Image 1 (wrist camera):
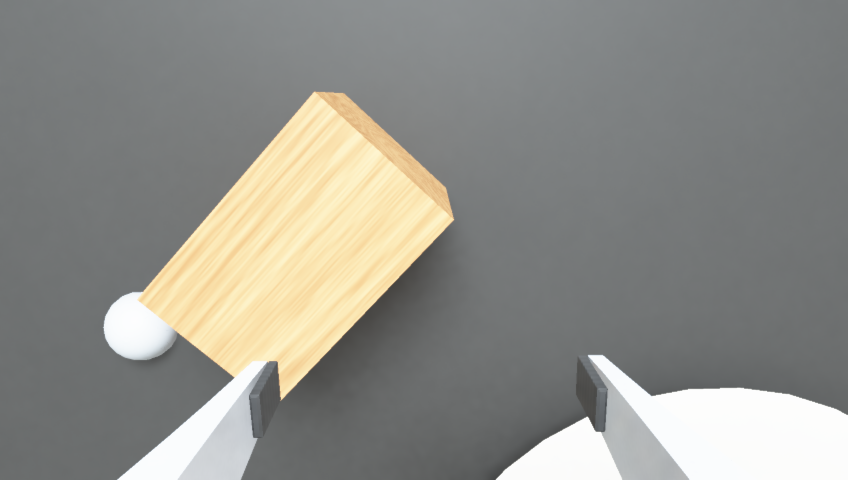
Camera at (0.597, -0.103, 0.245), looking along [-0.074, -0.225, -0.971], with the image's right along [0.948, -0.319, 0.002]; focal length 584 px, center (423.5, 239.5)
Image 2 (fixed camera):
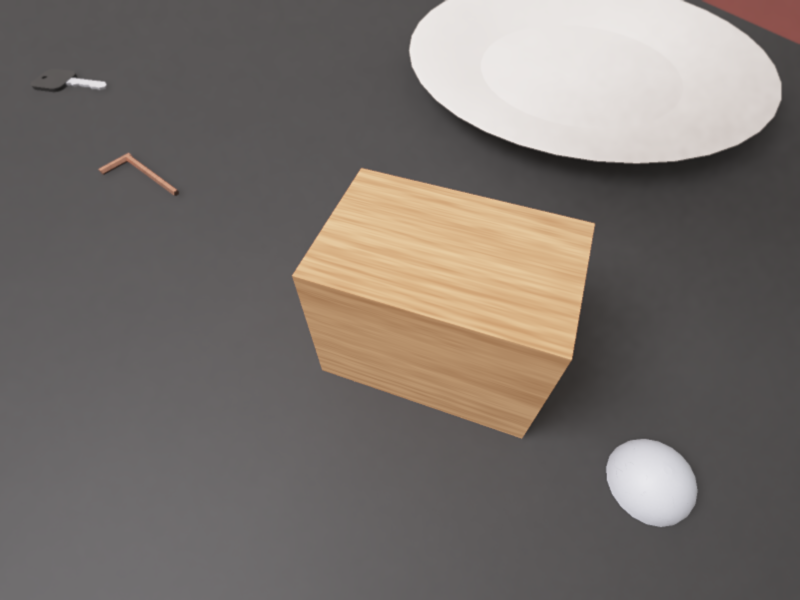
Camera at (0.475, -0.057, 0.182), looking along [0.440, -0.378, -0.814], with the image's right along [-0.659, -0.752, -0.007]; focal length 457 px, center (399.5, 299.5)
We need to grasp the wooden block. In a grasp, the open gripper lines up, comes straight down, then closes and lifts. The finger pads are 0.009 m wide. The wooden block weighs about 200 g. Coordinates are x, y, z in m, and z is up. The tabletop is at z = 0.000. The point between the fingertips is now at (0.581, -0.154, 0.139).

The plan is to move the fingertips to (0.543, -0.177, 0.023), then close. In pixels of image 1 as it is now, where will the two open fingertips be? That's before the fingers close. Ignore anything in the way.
(282, 321) and (428, 318)

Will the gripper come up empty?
Yes.
